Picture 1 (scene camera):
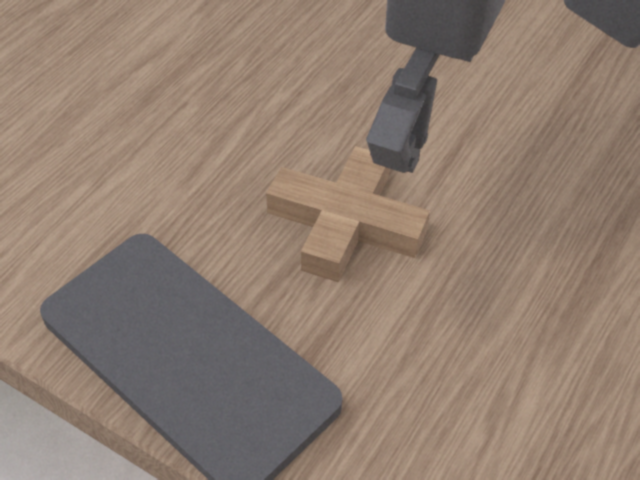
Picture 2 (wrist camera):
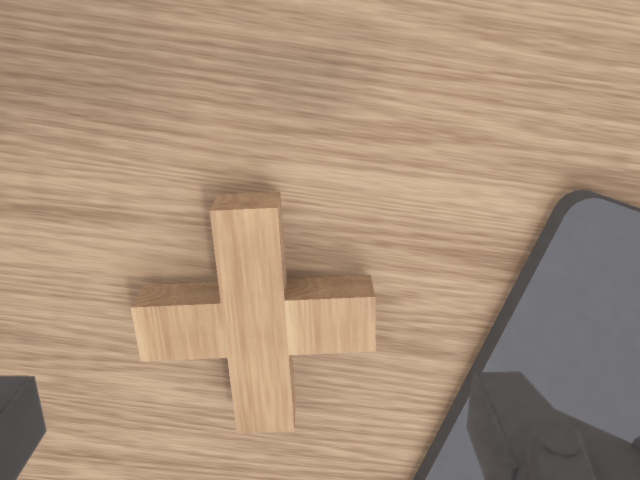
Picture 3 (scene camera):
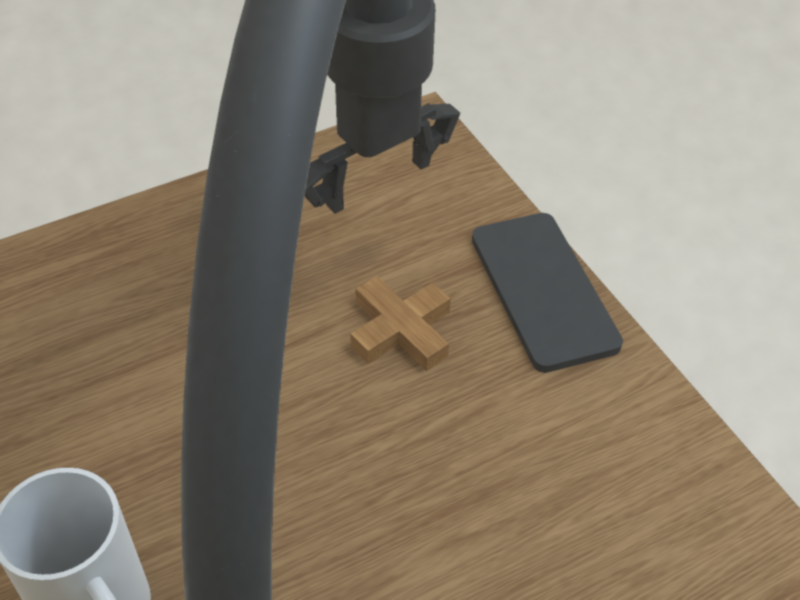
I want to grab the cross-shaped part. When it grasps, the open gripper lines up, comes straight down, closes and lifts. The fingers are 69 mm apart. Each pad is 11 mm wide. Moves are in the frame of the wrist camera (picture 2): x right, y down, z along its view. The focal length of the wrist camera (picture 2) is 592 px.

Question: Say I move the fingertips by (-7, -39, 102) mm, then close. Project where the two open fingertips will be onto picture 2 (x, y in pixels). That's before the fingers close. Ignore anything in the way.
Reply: (163, 202) and (370, 201)

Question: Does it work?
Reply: Yes

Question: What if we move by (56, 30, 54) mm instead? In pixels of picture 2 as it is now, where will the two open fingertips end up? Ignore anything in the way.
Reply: (364, 462) and (637, 460)

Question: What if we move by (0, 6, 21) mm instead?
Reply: (91, 407) and (442, 404)

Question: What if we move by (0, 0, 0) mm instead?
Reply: (41, 402) and (468, 399)

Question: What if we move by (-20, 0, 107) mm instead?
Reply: (129, 317) and (331, 315)
